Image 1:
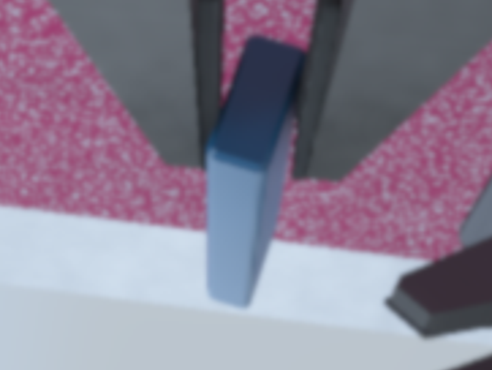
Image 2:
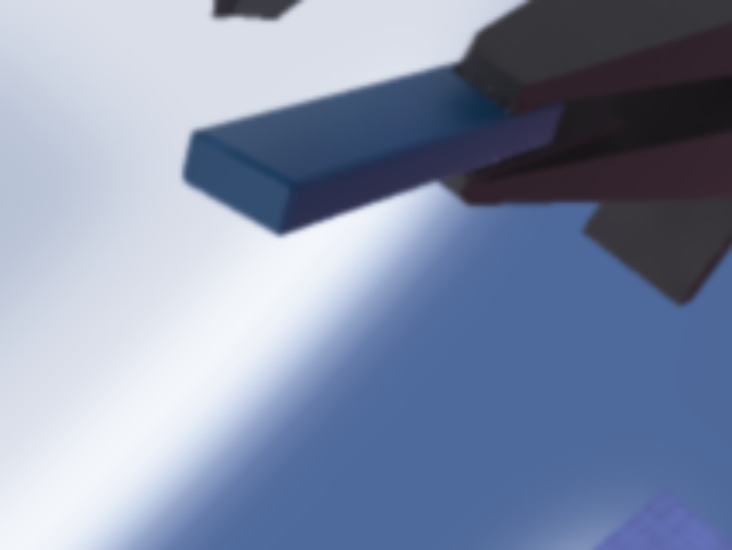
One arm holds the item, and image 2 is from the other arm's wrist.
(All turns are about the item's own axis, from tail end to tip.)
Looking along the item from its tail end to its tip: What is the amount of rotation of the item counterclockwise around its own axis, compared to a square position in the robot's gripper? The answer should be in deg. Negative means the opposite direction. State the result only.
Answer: -12
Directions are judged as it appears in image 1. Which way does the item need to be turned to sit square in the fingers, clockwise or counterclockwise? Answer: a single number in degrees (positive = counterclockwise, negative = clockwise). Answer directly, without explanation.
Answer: 12
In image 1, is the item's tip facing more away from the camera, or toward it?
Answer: away
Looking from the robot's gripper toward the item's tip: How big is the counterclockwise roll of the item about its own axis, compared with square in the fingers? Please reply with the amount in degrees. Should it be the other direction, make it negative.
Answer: -12
